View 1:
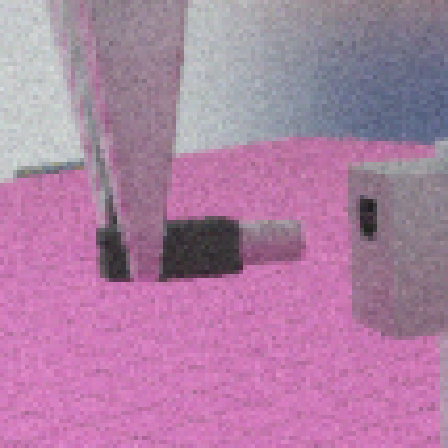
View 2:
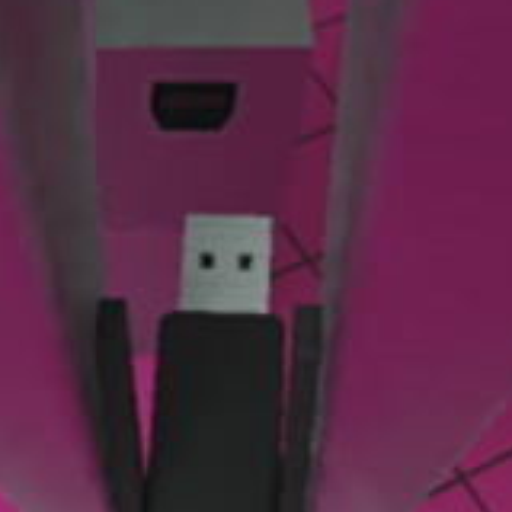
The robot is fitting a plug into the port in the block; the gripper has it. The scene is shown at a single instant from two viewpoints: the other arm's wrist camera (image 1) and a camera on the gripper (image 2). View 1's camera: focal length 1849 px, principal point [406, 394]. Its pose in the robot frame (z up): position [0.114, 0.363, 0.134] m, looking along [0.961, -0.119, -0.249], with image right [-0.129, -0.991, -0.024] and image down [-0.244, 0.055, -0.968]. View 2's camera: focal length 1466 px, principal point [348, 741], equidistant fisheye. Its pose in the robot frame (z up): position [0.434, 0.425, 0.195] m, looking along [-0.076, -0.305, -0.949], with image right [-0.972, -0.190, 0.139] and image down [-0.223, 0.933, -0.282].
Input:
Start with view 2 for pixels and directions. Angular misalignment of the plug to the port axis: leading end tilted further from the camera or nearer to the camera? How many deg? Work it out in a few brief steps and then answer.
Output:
Leading end at [228, 236]
20 mm back along its center line: [218, 413]
If it were straight, that would be at [241, 414]
The difference has a component of 1.4 px nearer to the camera
At about 5.31 px/mm, that's 1.4 / 5.31 = 0.3 mm
Its rear end leans asin(0.3 / 20) = 1° that way, so its leading end points further from the camera
=> 1° further

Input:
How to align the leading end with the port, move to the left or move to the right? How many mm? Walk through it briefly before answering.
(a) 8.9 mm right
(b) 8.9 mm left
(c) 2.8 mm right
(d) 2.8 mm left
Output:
Leading end at [228, 236], port at [192, 106]
Gap along the axis ≈ 14.8 mm
Pushed straight in, it lands at [221, 121]
Its miss has a component of 27.5 px to the right
Scale that way ≈ 9.93 px/mm
Offset = 27.5 / 9.93 = 2.8 mm
=> d

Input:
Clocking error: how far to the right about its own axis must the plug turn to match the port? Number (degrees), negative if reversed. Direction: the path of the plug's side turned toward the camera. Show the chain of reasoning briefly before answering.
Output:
Across its leading end, its midline runs from [187, 235] to [270, 237]
Matched to the port, that would run from [187, 233] to [270, 239]
So it's rolled about 4° to the left
=> 4

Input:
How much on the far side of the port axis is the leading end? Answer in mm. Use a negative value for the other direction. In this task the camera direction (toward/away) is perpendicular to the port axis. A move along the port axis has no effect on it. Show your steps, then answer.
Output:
View 2: leading end at [228, 236], port at [192, 106]
View 1: leading end at [299, 240], port at [367, 218]
Let g be the gap along the axis, d the offset away from view 2's camera, and s the offset to the right in view 2
s ≈ 2.8 mm
In view 2 it looks 12.9 mm out along the axis: 0.76 g + 0.66 d - 0.01 s = 12.9
In view 1 it looks 2.9 mm across the axis (down is positive): 1.0 d + 0.07 s = 2.9
Solving: g = 14.7 mm, d = 2.7 mm
=> 2.7

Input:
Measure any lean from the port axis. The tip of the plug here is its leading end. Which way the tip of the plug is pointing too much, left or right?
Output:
It points too much to the right.

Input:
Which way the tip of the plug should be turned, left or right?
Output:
It should be turned to the left.
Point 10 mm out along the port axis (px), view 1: [317, 222]
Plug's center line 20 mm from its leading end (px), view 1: [190, 248]
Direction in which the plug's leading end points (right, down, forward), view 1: [0.95, -0.10, 0.29]
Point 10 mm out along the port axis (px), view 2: [196, 183]
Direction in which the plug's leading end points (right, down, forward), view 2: [0.01, -0.96, 0.29]
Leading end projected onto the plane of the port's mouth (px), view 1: [374, 233]
